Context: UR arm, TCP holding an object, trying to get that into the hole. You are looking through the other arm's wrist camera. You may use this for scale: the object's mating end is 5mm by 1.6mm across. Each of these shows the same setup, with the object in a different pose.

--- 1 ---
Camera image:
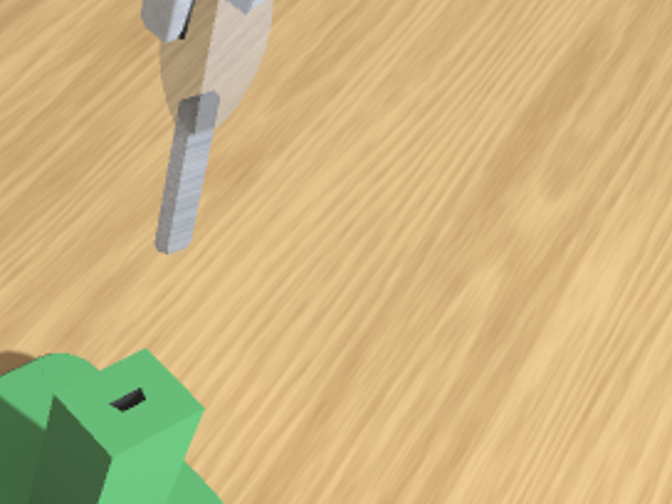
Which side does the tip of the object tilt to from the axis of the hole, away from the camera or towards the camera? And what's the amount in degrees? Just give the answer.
9.8° towards

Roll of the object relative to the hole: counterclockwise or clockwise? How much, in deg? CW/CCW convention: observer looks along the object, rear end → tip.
1.6° clockwise

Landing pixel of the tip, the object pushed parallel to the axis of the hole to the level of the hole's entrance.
(131, 383)

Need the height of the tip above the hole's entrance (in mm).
24

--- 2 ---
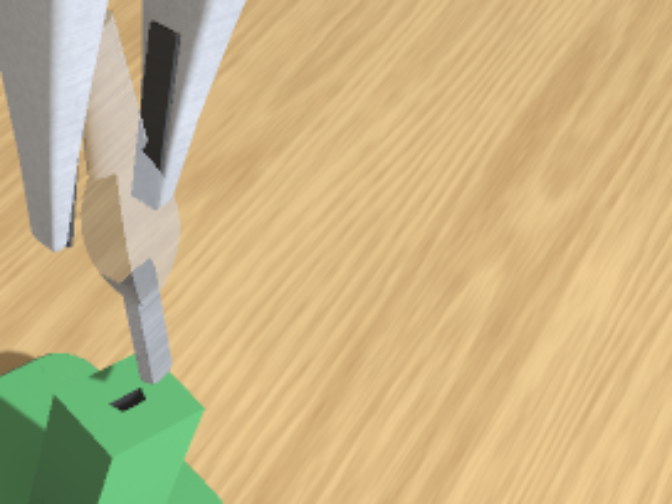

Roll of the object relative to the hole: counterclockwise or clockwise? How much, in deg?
8.6° counterclockwise

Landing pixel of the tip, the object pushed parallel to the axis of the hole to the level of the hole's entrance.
(149, 402)

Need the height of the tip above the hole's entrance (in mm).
5

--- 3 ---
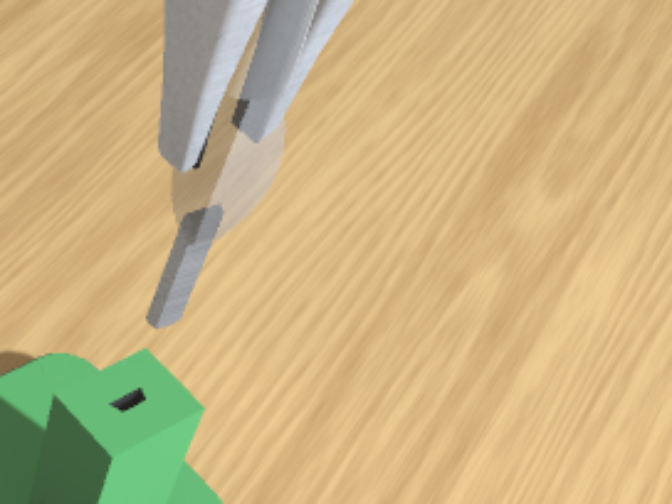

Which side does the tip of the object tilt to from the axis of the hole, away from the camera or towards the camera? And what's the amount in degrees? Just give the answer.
1.0° away

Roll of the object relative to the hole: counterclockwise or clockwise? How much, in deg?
7.7° clockwise

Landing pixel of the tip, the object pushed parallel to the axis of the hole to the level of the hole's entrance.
(142, 385)

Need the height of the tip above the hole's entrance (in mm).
12

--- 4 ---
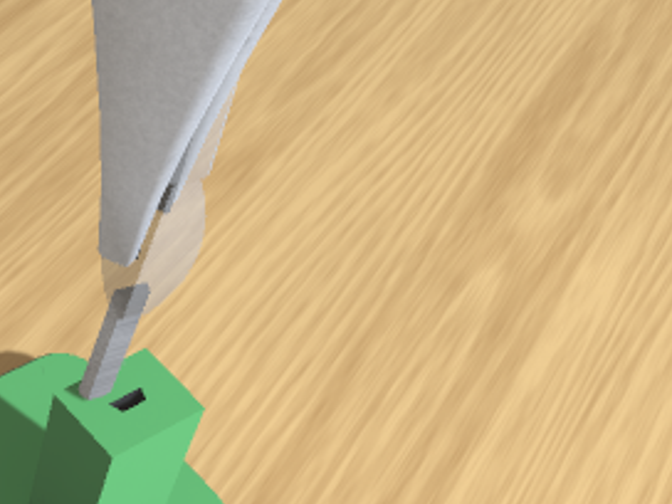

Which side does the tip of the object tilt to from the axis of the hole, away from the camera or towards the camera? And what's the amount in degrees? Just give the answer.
5.3° towards

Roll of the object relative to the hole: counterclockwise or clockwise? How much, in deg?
5.8° clockwise

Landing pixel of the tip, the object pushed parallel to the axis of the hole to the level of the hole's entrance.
(94, 396)

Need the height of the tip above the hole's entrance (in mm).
0

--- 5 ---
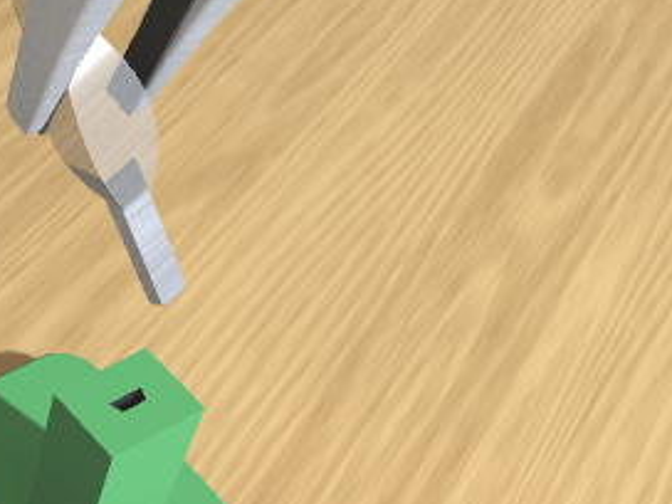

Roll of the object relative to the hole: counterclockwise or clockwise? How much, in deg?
0.0°

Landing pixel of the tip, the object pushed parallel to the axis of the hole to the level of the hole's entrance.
(135, 406)

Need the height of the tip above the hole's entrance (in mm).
20

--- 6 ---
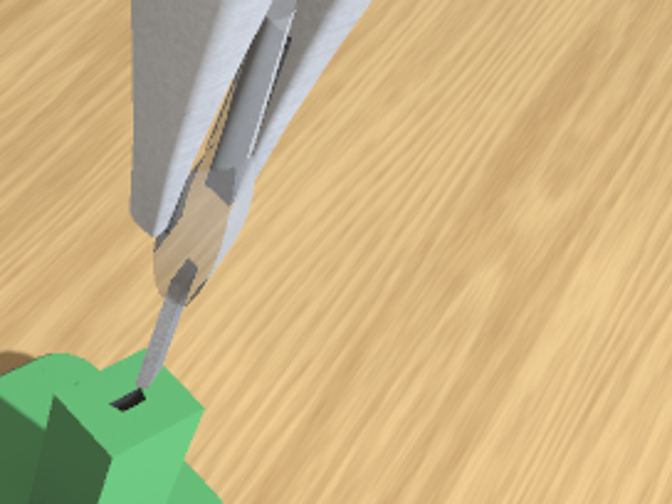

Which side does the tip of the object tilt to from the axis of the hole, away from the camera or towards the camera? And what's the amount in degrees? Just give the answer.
1.1° towards

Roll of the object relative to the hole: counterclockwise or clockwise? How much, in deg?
24.2° counterclockwise

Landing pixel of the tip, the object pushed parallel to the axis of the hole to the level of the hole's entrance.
(135, 416)

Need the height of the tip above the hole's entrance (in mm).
7

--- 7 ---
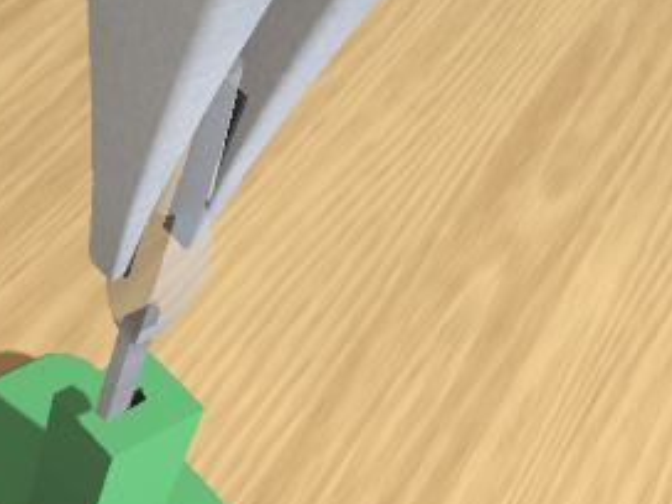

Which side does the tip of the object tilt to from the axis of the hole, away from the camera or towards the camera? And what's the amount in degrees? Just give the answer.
0.3° away

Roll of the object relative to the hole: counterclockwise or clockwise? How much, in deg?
0.0°

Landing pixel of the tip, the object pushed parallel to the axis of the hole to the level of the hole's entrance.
(107, 428)

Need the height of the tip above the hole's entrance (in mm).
3

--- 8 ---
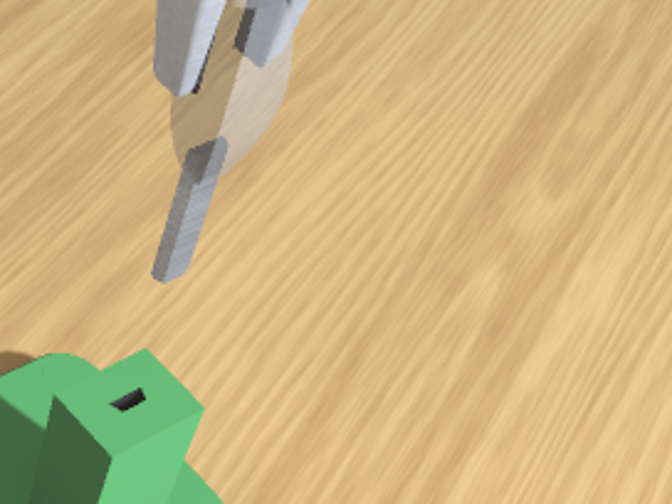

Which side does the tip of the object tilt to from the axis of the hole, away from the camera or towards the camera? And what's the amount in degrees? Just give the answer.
0.0°

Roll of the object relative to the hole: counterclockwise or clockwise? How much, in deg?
0.0°

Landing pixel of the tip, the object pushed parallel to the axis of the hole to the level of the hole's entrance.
(129, 400)

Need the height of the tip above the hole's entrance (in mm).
22
